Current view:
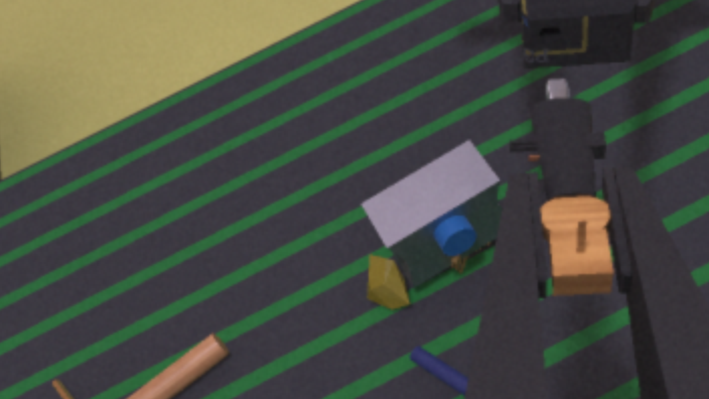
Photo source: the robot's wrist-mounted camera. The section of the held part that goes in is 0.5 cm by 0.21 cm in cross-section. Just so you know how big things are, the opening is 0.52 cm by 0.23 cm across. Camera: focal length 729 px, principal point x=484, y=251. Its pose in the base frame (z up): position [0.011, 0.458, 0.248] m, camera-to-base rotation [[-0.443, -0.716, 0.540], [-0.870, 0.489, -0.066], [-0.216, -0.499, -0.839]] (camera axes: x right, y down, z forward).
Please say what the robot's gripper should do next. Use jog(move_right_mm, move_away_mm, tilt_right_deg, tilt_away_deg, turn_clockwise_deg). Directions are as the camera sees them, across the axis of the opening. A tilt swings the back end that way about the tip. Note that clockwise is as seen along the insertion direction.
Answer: jog(0.0, 0.0, 0, 0, 0)
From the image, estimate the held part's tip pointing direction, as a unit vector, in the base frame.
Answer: [0.91, -0.41, -0.12]
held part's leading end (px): x=556, y=83
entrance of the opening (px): x=550, y=31
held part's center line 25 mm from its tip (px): x=567, y=164
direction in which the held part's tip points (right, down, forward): [-0.02, -0.79, 0.62]
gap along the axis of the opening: 18.6 mm
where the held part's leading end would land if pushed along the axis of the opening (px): x=550, y=31
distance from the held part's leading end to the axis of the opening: 0.0 mm
